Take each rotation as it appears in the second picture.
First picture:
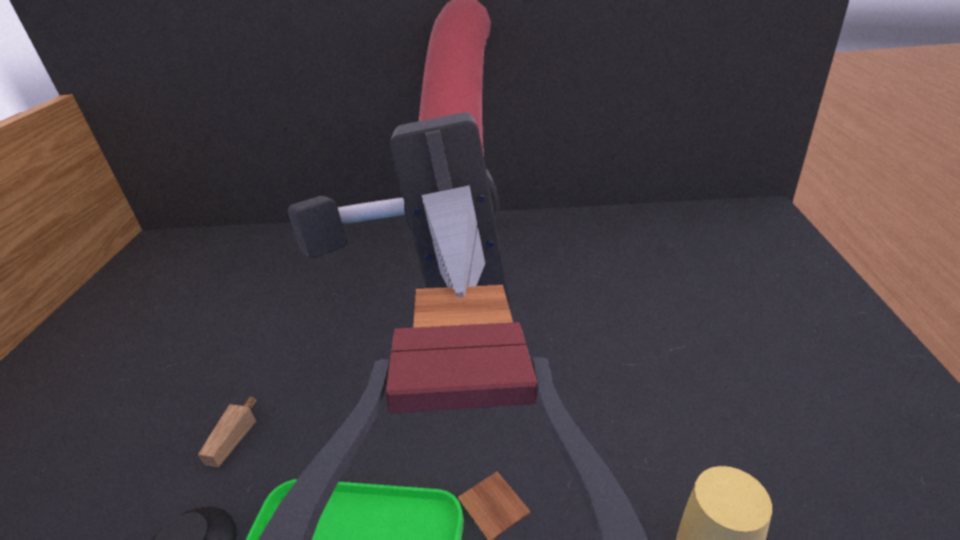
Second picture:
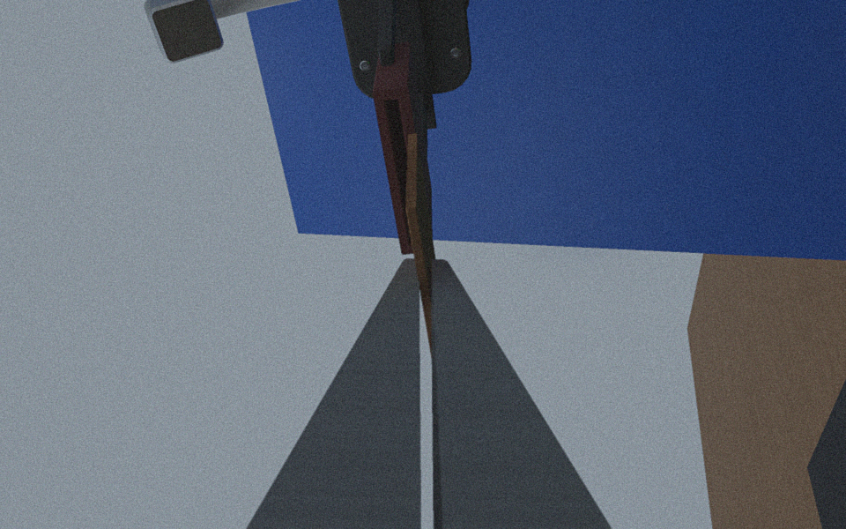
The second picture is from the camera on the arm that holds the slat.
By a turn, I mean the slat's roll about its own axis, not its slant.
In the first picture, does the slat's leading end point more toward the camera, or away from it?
toward
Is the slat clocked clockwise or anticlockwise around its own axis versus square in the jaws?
anticlockwise
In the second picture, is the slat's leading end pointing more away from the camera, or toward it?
away
